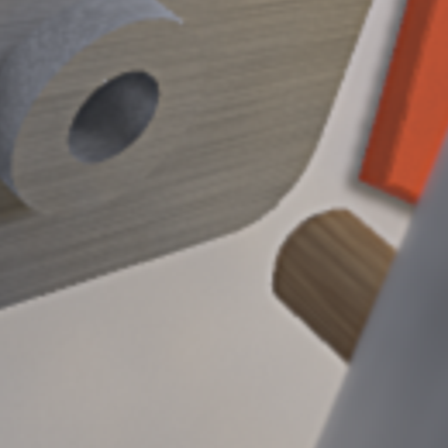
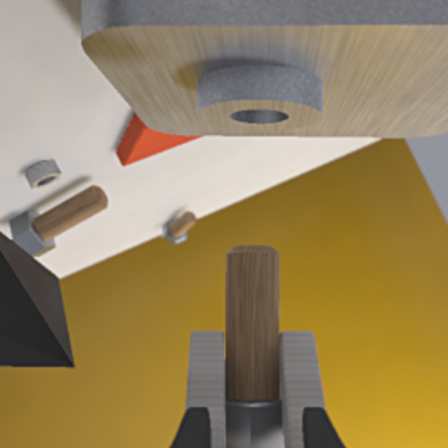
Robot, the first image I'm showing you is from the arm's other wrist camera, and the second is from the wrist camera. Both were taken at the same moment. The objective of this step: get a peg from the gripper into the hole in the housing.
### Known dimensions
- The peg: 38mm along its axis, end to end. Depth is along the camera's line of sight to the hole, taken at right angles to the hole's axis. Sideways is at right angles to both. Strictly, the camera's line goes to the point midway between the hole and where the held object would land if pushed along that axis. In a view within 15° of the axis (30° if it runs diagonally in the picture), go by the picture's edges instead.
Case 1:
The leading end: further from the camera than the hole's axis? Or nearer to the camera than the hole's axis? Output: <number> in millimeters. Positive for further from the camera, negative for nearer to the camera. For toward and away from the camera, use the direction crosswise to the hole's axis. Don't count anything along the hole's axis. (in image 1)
4.3

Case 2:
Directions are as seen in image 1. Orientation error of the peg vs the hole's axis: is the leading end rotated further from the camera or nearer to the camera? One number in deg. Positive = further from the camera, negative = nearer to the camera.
3.1

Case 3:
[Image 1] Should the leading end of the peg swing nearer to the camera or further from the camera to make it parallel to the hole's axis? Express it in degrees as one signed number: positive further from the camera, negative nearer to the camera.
-3.1

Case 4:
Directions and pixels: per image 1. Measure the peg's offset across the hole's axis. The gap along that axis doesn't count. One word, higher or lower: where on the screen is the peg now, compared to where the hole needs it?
higher

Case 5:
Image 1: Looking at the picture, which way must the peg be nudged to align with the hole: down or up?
Down
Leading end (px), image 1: (305, 245)
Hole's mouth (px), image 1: (114, 117)
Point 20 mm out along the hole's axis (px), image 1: (244, 230)
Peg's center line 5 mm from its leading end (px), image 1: (339, 276)
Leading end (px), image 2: (253, 246)
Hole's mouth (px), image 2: (259, 116)
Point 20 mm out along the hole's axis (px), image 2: (256, 226)
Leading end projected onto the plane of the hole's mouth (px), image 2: (256, 123)
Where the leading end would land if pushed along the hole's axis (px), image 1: (151, 114)
